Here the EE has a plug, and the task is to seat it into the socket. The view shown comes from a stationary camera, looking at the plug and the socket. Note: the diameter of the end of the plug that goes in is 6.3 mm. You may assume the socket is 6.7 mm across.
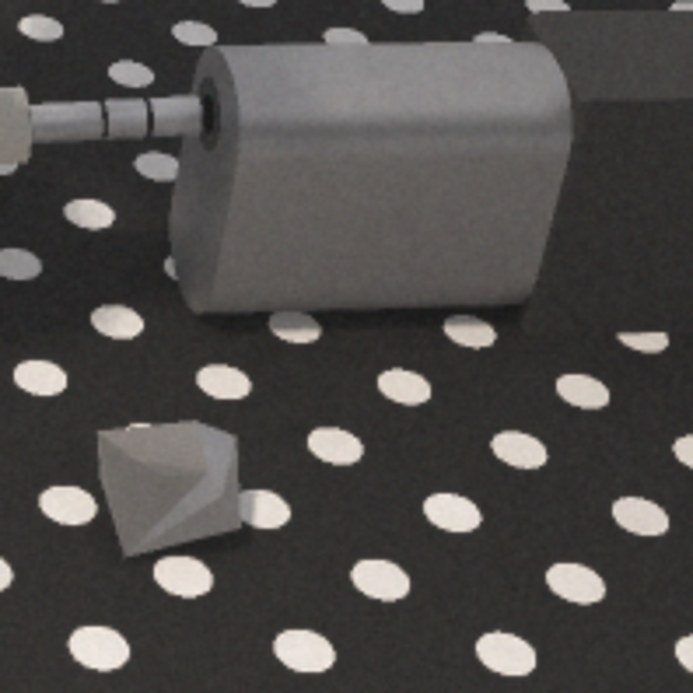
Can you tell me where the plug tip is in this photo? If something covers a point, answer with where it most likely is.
[202, 114]

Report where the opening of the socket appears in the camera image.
[208, 114]

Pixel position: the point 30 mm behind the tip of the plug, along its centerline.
[23, 124]

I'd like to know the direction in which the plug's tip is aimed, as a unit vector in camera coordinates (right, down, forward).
[0.99, -0.05, 0.12]

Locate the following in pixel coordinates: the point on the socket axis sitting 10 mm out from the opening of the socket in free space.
[149, 115]

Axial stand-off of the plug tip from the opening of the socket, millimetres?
1.0 mm

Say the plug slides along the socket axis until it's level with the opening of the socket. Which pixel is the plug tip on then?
[208, 114]

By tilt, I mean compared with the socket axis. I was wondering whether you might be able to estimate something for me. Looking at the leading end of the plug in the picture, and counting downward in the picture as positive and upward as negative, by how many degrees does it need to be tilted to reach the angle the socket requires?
+2°

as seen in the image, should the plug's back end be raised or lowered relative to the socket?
it should be raised.

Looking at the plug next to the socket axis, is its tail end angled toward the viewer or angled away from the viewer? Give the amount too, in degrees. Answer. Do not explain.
Away, 3°
